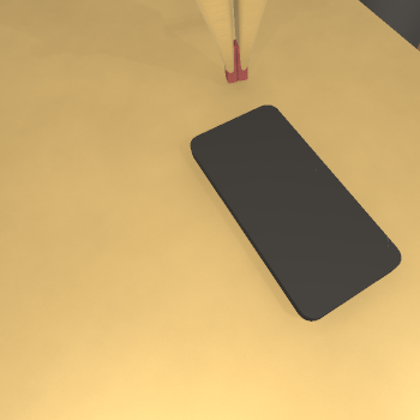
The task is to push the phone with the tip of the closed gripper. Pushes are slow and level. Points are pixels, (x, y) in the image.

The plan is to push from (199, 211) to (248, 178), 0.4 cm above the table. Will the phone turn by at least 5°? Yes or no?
Yes
